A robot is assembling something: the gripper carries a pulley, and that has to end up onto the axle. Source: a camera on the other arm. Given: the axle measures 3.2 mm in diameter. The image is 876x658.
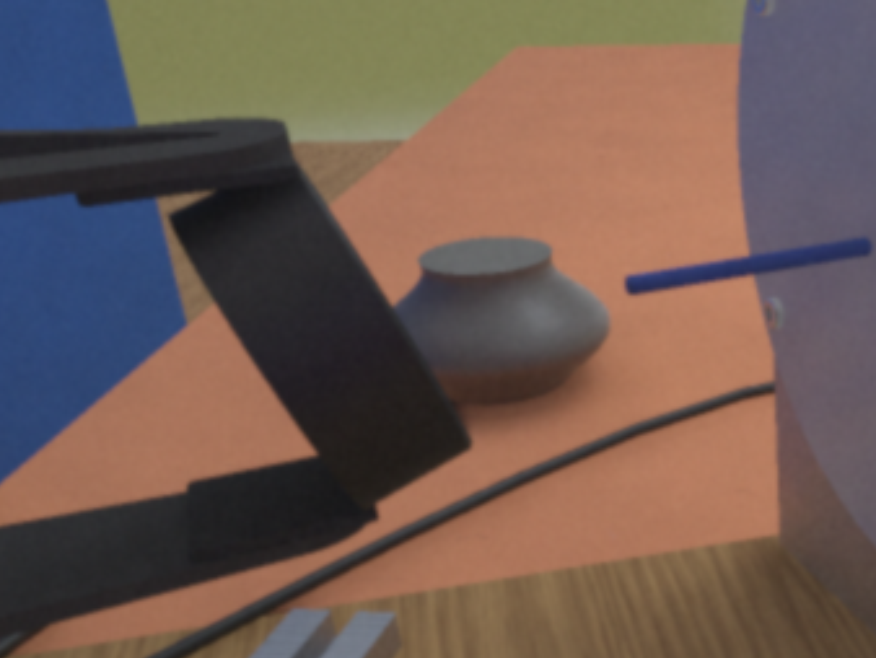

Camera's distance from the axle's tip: 20.2 cm
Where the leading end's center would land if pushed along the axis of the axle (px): (633, 266)
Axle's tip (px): (626, 286)
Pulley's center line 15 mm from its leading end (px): (286, 359)
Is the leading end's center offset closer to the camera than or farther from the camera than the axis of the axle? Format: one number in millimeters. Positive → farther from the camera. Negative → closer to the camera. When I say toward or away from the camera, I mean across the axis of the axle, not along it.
-5
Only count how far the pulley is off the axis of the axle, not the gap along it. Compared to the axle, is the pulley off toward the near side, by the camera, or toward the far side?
Toward the near side, 5 mm.
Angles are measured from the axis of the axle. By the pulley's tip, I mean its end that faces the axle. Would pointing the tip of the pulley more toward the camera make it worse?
Yes
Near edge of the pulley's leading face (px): (395, 310)
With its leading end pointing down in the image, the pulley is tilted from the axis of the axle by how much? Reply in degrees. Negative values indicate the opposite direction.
-19
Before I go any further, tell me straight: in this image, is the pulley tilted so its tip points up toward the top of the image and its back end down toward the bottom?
Yes
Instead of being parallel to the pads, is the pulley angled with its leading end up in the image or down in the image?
Up
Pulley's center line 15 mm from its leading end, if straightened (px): (271, 324)
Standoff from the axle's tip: 36 mm
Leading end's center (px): (386, 305)
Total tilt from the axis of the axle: 20 deg
